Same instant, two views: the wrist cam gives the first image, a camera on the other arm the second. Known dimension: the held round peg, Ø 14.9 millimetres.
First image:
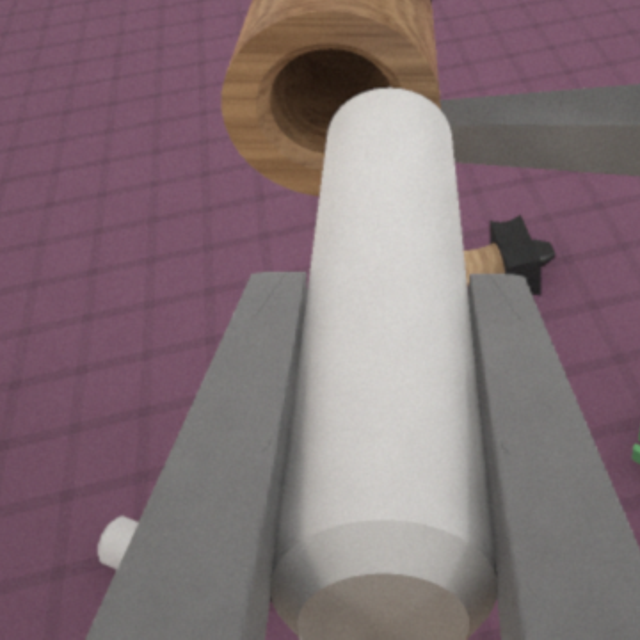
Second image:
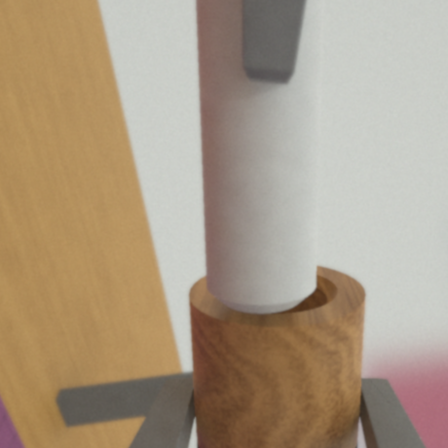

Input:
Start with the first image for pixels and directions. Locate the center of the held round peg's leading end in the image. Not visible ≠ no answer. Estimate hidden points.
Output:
[389, 132]
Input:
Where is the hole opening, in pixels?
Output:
[331, 109]
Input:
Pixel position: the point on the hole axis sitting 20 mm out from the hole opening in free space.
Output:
[317, 217]
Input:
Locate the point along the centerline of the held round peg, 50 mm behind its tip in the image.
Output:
[384, 542]
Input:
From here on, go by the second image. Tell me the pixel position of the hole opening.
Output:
[277, 288]
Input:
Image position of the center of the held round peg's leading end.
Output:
[261, 297]
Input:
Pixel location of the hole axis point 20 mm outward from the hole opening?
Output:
[277, 156]
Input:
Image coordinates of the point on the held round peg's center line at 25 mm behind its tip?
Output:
[260, 108]
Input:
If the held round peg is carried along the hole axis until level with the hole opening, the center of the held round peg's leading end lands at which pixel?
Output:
[261, 307]
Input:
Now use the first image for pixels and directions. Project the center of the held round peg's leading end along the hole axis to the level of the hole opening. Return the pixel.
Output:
[389, 125]
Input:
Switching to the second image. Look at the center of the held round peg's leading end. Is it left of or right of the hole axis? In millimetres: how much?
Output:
Left, 2 mm
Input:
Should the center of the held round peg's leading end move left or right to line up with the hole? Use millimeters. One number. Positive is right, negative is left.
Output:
2
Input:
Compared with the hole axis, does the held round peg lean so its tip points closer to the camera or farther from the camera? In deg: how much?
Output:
0.0°
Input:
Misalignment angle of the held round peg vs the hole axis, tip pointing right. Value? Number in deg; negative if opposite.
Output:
-0.3
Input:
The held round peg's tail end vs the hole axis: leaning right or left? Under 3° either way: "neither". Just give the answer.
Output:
neither
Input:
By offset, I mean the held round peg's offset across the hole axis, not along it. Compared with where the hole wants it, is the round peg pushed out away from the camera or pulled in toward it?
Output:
Pulled in
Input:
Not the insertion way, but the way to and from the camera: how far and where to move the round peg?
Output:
7 mm farther from the camera
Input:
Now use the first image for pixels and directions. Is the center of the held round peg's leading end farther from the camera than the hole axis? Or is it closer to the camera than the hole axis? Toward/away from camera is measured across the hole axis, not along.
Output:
Farther
